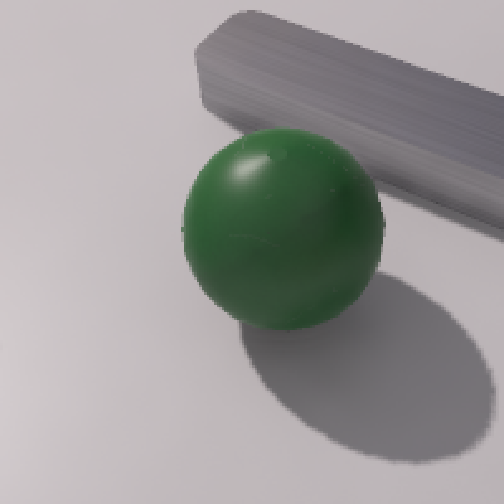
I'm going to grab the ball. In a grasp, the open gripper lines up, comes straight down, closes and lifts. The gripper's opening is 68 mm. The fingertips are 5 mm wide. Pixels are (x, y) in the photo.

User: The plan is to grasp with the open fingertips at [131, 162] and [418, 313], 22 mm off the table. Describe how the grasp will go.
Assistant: It's held firmly, and lifts cleanly.
